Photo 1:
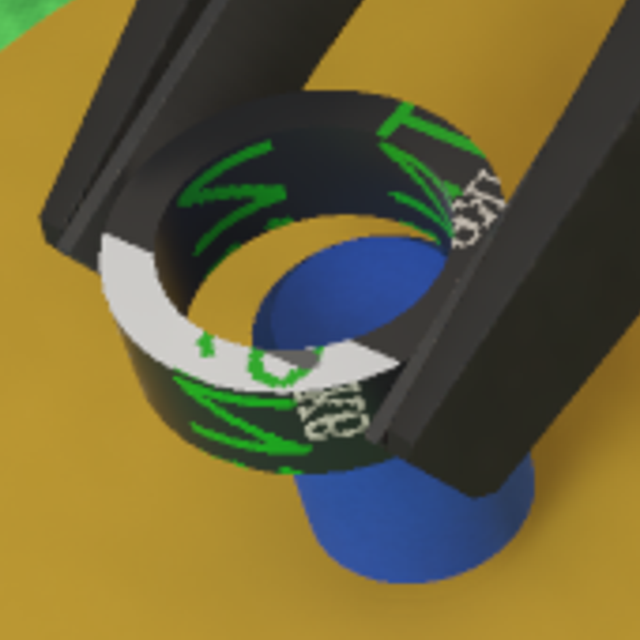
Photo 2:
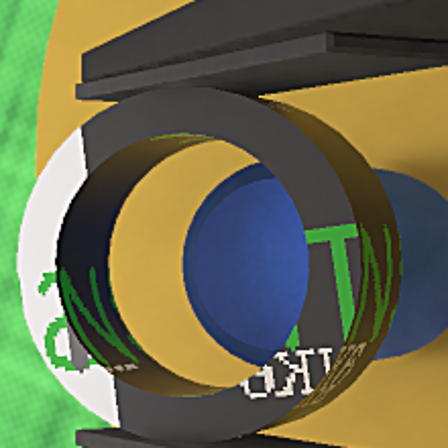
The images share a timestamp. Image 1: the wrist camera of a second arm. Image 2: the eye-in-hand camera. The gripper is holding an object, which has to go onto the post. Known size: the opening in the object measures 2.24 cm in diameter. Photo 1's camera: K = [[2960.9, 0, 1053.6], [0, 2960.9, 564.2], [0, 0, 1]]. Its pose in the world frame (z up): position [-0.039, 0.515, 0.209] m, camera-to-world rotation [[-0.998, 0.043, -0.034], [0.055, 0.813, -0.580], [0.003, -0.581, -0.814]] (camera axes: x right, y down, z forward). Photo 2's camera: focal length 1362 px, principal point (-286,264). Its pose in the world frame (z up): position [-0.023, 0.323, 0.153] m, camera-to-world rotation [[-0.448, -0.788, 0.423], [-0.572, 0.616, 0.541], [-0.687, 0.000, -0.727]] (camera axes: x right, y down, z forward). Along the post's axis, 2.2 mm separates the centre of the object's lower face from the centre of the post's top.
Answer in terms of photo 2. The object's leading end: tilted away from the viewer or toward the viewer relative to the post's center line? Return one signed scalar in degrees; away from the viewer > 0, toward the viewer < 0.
+0.1
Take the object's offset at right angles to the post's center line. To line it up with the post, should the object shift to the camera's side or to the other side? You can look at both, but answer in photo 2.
the camera's side
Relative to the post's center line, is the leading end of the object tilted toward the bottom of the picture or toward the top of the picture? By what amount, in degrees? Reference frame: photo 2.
0.8° up
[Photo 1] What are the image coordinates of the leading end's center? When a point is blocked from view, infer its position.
(329,322)
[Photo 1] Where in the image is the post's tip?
(369,309)
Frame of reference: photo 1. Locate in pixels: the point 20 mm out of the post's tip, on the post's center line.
(319,133)
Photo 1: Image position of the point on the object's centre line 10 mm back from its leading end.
(305,237)
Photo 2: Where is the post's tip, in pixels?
(276,264)
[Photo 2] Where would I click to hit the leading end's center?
(223,263)
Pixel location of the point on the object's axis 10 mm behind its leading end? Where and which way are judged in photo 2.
(175,265)
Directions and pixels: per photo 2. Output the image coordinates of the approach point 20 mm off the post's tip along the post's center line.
(178,264)
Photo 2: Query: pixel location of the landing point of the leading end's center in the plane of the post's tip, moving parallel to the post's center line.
(233,263)
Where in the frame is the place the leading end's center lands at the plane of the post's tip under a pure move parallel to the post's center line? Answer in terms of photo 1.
(335,340)
